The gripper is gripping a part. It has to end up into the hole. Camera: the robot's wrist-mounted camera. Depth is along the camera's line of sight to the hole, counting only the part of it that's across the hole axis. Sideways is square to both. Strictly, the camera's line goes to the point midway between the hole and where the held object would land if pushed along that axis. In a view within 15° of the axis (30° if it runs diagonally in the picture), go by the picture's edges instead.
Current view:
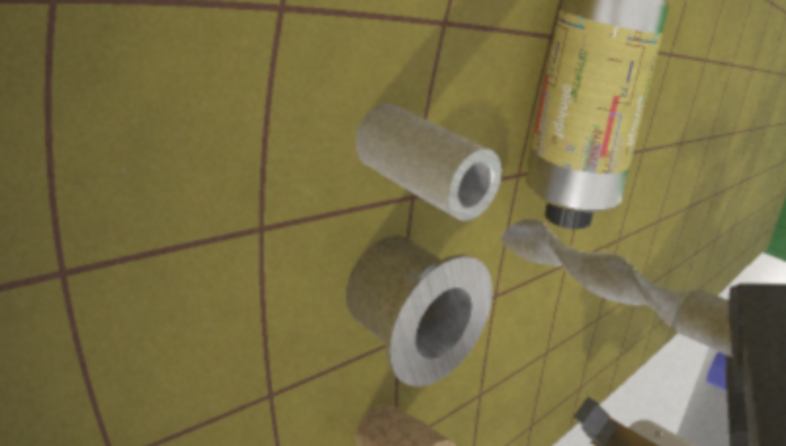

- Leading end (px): (515, 231)
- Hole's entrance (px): (476, 185)
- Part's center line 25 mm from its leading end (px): (581, 262)
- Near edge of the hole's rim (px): (462, 177)
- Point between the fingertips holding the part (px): (760, 331)
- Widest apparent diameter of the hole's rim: 49 px
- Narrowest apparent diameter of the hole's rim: 29 px
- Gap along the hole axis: 0.0081 m
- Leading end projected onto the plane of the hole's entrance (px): (493, 219)
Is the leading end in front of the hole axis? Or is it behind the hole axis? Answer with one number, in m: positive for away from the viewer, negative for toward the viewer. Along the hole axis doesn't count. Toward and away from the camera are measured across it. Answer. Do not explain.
+0.0145
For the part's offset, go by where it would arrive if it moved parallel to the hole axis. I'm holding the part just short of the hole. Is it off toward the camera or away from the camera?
It's off away from the camera.
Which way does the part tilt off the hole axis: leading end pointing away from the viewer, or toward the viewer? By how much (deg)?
12.7° away
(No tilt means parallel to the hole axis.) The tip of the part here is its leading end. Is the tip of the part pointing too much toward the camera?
No
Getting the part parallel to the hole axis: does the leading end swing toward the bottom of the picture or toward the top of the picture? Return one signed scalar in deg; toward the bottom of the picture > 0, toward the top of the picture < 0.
-1.4
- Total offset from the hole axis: 0.0157 m
